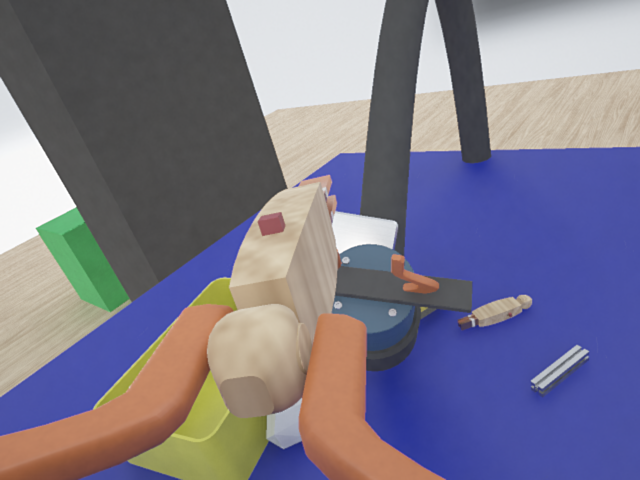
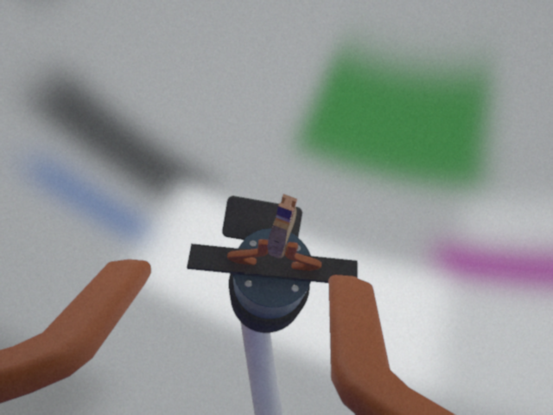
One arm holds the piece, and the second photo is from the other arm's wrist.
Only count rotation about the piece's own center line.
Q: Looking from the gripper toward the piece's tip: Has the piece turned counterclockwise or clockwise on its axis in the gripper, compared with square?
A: counterclockwise
